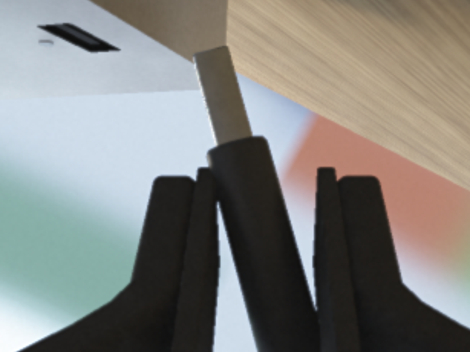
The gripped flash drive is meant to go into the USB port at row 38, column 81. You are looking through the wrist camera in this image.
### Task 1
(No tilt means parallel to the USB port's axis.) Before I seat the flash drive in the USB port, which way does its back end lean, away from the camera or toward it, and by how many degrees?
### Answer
Toward the camera, by 4.7 degrees.
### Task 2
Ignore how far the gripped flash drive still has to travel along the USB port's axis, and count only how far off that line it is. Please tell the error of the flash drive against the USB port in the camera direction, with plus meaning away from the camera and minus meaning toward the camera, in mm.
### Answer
-3.2 mm
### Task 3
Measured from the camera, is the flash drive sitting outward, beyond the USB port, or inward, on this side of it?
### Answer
Inward
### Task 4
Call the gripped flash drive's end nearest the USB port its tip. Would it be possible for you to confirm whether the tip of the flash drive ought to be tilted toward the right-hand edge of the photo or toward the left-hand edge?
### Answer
It ought to be tilted toward the right-hand edge.
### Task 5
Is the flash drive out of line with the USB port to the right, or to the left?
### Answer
right
